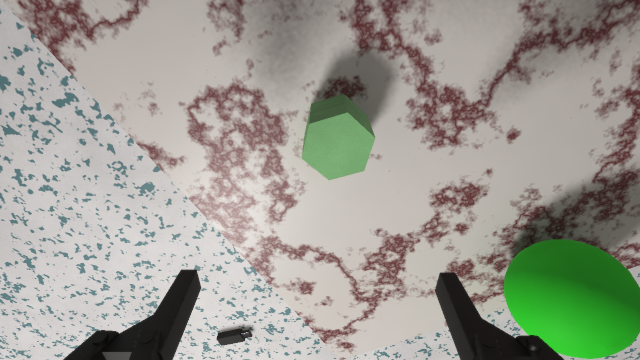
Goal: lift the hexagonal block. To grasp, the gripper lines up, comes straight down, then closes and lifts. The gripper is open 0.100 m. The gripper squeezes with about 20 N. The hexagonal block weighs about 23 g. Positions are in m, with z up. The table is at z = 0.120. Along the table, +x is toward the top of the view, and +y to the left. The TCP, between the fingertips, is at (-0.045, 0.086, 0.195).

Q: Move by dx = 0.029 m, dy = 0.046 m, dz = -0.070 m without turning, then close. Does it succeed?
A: No.

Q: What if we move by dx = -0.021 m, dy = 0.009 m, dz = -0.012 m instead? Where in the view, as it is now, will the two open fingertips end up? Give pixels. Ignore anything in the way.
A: (197, 289) and (403, 292)

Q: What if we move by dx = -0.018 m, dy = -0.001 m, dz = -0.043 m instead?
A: (231, 242) and (409, 244)
